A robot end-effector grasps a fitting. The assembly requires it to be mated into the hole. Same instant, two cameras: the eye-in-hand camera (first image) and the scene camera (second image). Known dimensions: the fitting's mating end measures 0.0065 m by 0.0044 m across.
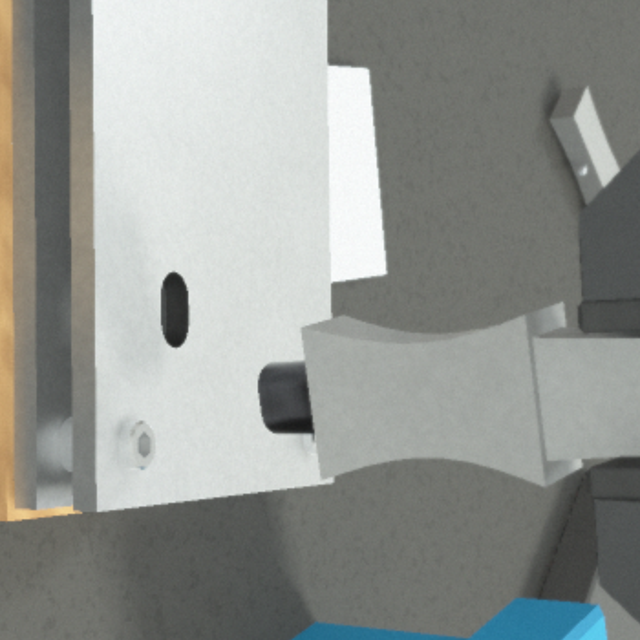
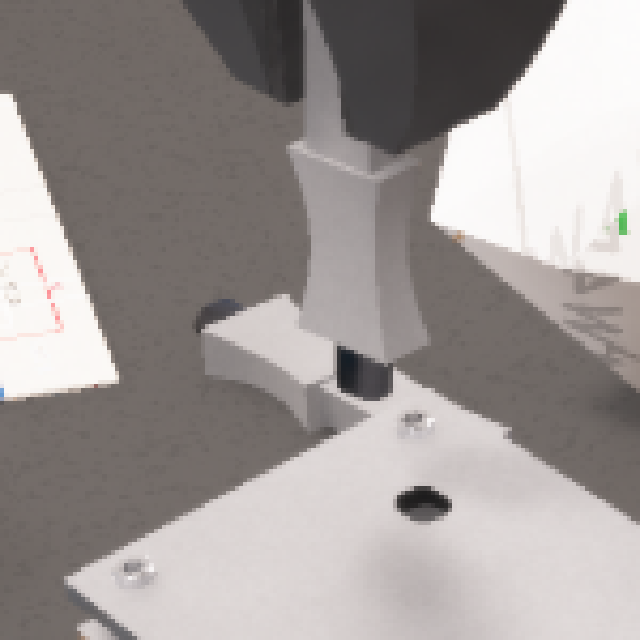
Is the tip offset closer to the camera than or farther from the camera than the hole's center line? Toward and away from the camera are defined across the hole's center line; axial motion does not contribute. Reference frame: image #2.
Farther
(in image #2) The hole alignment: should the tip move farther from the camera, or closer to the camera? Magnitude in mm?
Closer, 8 mm
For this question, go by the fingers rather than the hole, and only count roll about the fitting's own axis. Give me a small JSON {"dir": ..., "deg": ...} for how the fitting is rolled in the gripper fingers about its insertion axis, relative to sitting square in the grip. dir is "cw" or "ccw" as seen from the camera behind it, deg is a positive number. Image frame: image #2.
{"dir": "ccw", "deg": 6}
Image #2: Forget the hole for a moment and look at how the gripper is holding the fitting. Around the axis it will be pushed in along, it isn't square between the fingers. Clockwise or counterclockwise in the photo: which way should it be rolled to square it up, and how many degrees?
clockwise, 6 degrees
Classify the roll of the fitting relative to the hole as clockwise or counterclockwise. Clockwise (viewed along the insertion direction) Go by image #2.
Counterclockwise
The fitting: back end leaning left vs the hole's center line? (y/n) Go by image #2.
No
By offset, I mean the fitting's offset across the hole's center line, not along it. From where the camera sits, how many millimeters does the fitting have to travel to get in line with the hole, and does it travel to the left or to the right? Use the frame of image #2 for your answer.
3 mm, to the right
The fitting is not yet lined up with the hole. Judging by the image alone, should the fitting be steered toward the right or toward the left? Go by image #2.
Toward the right
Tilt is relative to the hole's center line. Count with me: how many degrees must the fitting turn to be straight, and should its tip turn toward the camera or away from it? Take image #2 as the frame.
4 degrees, away from the camera.
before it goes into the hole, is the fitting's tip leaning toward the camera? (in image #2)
yes
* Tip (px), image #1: x=273, y=397
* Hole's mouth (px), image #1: x=175, y=309
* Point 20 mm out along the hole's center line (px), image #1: x=373, y=299
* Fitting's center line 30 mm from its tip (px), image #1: x=593, y=392
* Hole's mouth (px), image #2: x=423, y=504
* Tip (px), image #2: x=365, y=388
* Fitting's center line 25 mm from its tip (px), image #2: x=355, y=170
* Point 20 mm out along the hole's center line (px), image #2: x=388, y=343
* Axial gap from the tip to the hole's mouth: 11 mm
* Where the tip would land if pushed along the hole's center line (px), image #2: x=382, y=471
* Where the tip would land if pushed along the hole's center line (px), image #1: x=172, y=399
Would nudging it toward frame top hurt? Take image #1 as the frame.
No
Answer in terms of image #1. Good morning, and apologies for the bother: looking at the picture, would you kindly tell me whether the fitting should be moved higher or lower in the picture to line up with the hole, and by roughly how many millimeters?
Higher, by 8 mm
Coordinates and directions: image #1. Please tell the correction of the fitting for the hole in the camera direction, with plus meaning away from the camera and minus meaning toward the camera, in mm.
+1 mm
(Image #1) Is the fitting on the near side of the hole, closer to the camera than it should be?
Yes
